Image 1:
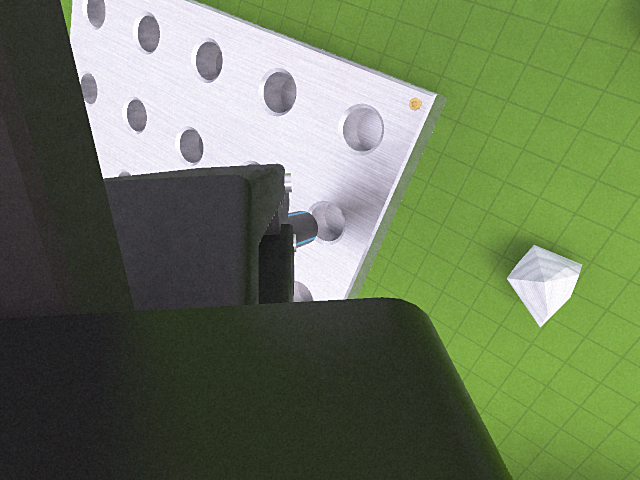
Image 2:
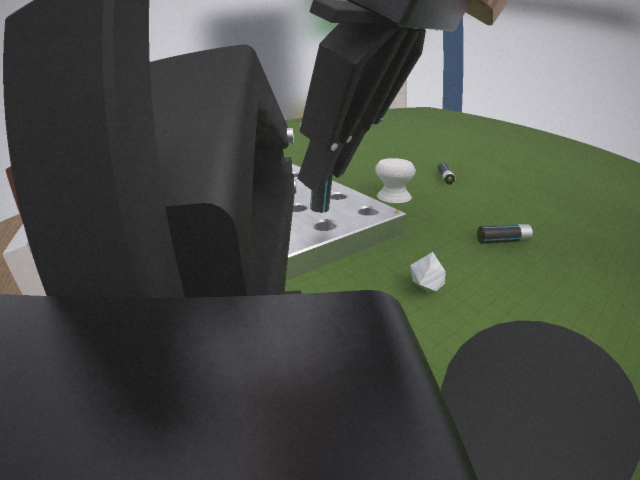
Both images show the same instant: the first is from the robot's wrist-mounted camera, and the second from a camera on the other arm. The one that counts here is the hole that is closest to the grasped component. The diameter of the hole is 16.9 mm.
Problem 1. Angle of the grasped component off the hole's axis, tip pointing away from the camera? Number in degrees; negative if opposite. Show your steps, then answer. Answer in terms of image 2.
If it were straight, the grasped component would be seen about 66° from end-on
It's seen about 67° from end-on
Its rear end leans 67 - 66 = 1° farther from the camera, so its tip points closer to the camera
=> -1
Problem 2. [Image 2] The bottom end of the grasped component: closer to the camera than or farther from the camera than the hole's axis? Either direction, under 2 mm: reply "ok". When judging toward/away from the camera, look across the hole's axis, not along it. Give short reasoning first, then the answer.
Image 2: tip at (319, 209), hole at (324, 224)
Image 1: tip at (302, 227), hole at (325, 223)
Let g be the gap along the axis, d the offset away from image 2's camera, and s the offset to the right in image 2
s ≈ -3.3 mm
In image 2 it looks 11.8 mm out along the axis: 0.89 g + 0.45 d = 11.8
In image 1 it looks -1.8 mm across the axis (down is positive): -0.98 d - 0.19 s = -1.8
Solving: g = 12.0 mm, d = 2.5 mm
=> Farther
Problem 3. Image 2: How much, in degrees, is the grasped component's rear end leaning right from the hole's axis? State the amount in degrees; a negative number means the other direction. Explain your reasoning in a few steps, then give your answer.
Tip at (319, 209)
10 mm back along its center line: (320, 196)
If it were straight, that would be at (318, 196)
The difference has a component of 1.8 px right
At about 1.38 px/mm, that's 1.8 / 1.38 = 1.3 mm
Its rear end leans asin(1.3 / 10) = 7° that way, so its tip points left
=> +7
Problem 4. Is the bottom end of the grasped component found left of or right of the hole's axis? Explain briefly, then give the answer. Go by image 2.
Tip at (319, 209), hole at (324, 224)
Gap along the axis ≈ 11.9 mm
Pushed straight in, it lands at (320, 223)
Its miss has a component of 4.4 px left
Scale that way ≈ 1.33 px/mm
Offset = 4.4 / 1.33 = 3.3 mm
=> Left
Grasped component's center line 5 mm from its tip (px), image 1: (297, 229)
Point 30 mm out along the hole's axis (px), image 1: (287, 238)
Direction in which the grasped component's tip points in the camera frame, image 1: [0.40, -0.14, 0.90]
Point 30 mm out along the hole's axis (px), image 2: (323, 187)
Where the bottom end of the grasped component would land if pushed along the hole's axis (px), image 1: (316, 222)
